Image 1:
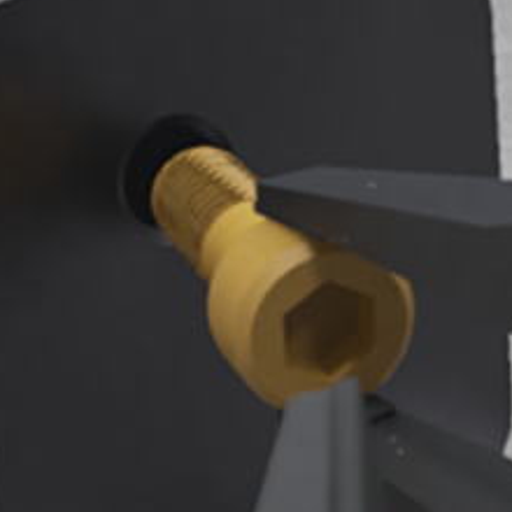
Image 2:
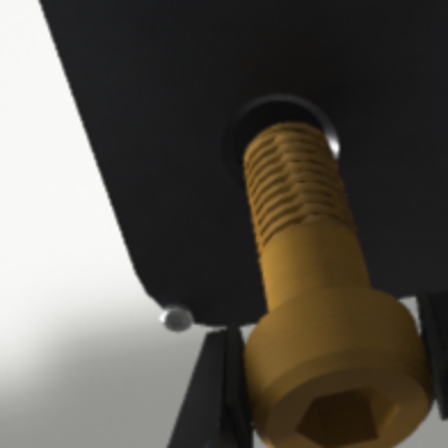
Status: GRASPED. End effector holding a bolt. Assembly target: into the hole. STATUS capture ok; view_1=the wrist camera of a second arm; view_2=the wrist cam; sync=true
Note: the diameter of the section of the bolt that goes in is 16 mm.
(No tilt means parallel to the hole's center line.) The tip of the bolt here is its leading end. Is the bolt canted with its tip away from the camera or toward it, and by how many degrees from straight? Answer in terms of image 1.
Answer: Tip away from the camera, 8°

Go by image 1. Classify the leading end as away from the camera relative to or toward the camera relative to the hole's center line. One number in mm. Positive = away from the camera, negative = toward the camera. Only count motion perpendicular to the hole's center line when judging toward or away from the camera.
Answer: 1.4

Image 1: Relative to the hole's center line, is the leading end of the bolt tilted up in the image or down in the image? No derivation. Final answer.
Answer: up
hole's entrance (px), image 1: (178,180)
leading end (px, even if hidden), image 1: (200,195)
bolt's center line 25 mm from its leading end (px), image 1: (253,251)
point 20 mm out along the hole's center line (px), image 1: (244,207)
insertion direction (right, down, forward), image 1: [-0.59, -0.27, 0.76]
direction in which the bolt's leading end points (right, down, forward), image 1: [-0.41, -0.38, 0.83]
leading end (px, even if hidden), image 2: (288,157)
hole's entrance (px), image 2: (279,149)
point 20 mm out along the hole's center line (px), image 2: (283,205)
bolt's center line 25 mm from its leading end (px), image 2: (311,258)
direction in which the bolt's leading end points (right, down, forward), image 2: [-0.16, -0.73, 0.67]
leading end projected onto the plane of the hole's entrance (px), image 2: (287,144)
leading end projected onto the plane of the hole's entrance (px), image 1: (183,188)
